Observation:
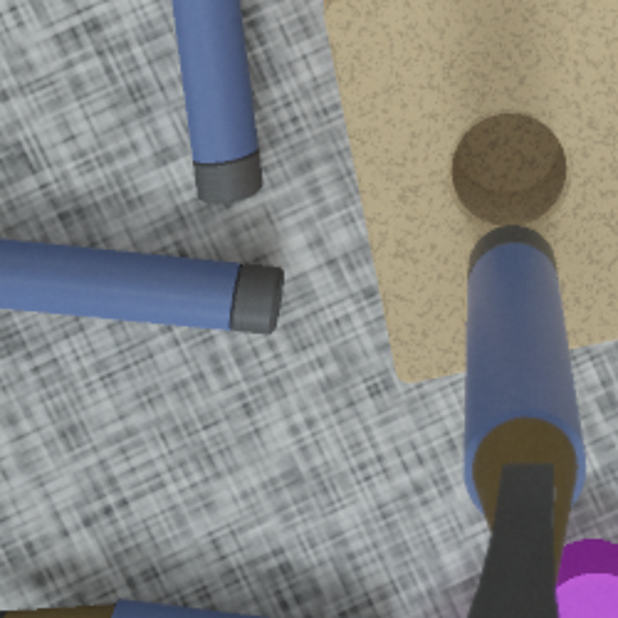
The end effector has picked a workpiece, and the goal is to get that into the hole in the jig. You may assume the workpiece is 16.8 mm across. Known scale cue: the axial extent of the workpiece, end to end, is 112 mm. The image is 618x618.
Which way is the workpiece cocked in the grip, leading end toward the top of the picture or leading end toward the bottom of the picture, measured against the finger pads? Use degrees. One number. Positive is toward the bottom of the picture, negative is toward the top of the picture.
-2
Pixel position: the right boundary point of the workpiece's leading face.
(550,263)
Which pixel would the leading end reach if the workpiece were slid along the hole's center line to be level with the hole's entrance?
(511,256)
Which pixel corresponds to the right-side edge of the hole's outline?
(567,166)
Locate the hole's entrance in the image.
(509,171)
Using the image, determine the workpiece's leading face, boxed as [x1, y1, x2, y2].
[473, 228, 550, 304]
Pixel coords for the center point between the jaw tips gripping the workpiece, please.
(529,529)
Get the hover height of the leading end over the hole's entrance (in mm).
4.9 mm
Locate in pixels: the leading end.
(511,266)
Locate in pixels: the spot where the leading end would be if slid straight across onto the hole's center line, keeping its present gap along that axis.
(510,180)
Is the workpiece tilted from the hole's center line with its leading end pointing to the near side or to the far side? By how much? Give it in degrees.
far side, 1 deg
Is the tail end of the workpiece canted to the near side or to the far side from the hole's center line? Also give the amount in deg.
near side, 1 deg
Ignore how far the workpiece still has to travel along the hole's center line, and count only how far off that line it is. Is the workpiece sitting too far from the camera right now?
Yes
